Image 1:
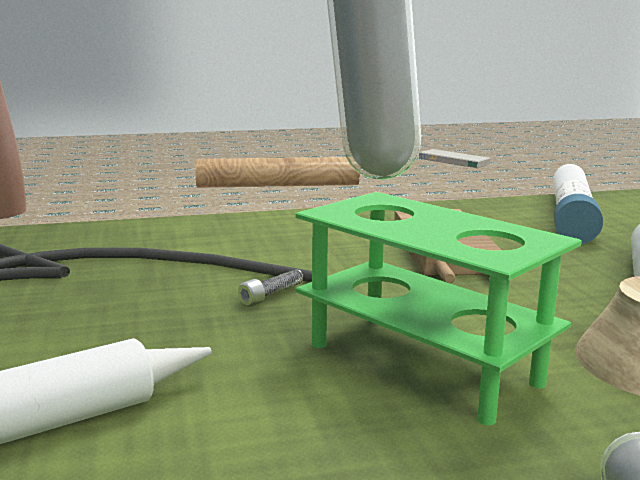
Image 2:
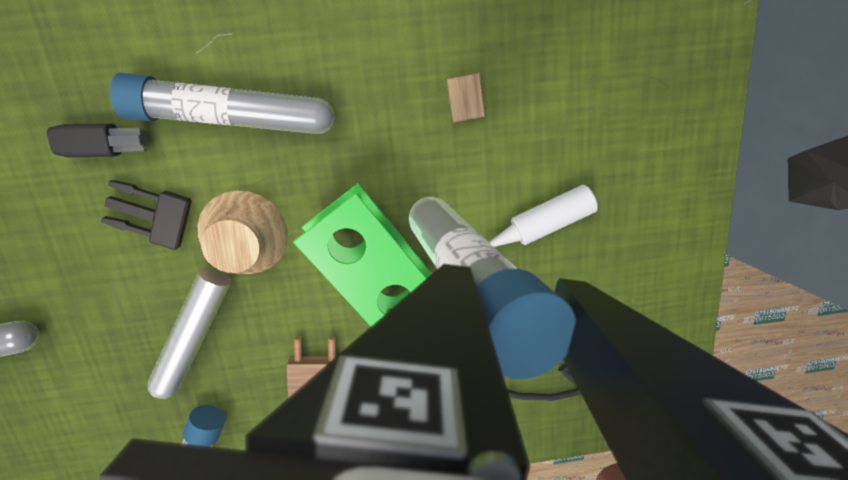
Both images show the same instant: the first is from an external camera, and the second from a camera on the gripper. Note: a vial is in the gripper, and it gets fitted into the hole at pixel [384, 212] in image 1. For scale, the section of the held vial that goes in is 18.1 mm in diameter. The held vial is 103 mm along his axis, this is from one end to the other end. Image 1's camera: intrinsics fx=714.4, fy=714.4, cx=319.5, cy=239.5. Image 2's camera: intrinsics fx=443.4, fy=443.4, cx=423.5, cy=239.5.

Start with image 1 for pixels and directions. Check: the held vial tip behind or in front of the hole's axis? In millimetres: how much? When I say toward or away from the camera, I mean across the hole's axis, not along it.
55 mm in front
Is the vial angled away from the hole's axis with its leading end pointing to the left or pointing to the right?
Right
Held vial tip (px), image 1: (384, 177)
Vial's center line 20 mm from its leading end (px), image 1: (377, 91)
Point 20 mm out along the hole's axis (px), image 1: (386, 149)
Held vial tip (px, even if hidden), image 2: (426, 213)
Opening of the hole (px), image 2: (394, 301)
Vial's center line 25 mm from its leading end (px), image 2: (440, 230)
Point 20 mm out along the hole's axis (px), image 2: (396, 319)
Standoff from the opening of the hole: 24 mm
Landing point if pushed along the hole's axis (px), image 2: (420, 200)
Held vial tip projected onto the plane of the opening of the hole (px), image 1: (381, 273)
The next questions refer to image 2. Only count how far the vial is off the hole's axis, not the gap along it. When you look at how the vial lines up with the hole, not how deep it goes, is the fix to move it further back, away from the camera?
Yes
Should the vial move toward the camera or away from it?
away
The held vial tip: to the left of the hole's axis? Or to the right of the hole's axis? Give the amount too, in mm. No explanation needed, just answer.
22 mm right
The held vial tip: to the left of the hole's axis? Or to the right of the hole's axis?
Right
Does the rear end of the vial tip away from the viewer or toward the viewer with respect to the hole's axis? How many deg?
2° away
